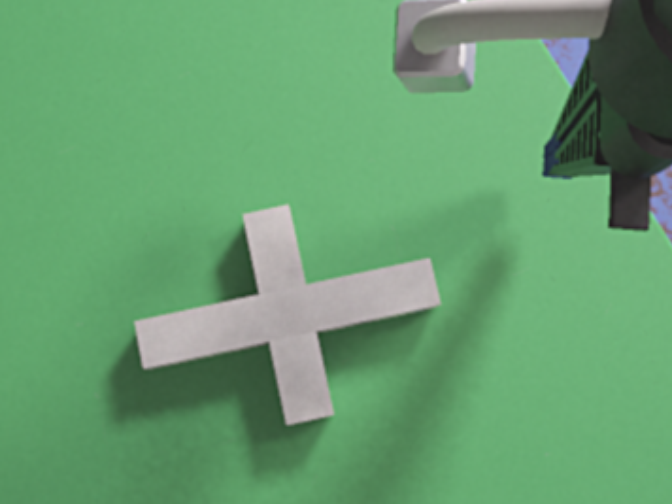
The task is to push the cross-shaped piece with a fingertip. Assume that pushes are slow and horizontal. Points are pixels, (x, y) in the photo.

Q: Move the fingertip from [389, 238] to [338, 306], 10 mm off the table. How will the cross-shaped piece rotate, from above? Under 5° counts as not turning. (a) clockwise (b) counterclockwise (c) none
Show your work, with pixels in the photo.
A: In the photo, it goes mostly down.
The center of mass is at [288, 314].
The push's line passes right of the center of mass.
Pushing down, right of the center of mass, turns it clockwise.
Answer: a
